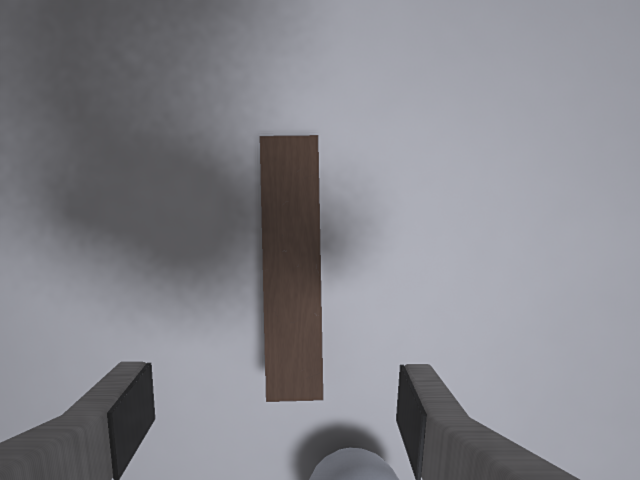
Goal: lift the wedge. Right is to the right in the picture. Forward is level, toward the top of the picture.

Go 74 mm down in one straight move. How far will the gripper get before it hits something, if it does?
All the way
